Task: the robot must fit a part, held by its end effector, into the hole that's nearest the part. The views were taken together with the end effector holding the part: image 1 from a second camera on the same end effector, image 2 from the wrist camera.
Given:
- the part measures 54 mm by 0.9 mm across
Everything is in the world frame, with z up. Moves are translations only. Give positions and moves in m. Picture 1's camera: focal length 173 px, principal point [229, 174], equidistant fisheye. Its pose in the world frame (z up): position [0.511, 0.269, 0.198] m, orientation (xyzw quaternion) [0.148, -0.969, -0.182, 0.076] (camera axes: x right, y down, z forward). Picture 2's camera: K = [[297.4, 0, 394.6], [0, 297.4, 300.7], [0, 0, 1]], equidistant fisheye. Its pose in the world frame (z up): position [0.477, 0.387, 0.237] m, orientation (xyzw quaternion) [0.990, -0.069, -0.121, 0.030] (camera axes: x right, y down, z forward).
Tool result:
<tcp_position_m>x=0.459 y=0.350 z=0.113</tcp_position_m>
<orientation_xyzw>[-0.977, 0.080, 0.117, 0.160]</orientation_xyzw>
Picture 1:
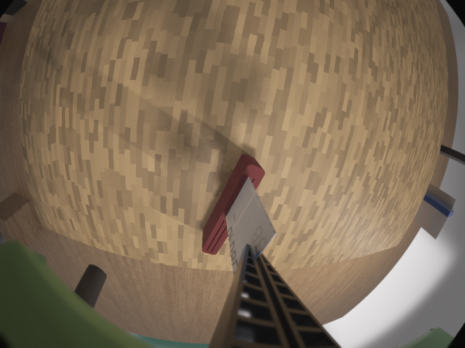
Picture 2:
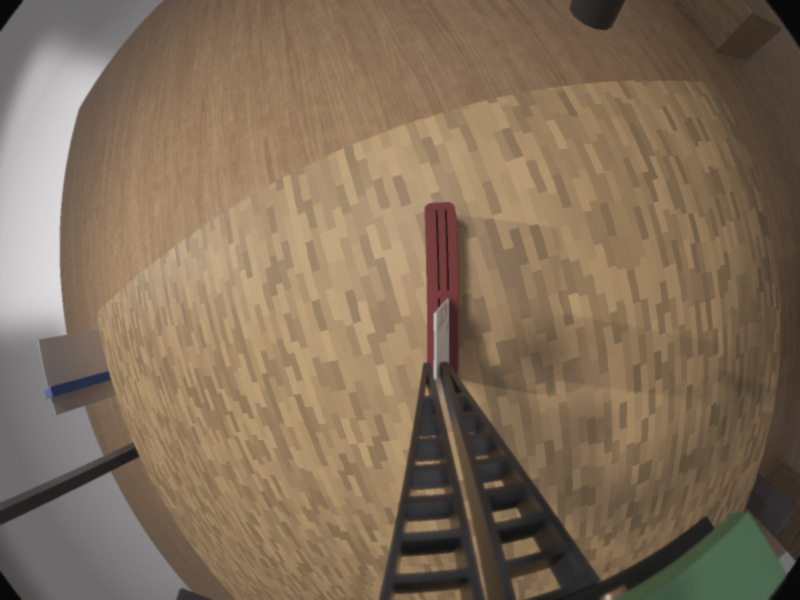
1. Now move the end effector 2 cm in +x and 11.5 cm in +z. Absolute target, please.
x=0.479 y=0.350 z=0.228
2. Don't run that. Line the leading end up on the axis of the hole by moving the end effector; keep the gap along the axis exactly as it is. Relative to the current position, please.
x=0.000 y=0.000 z=0.000
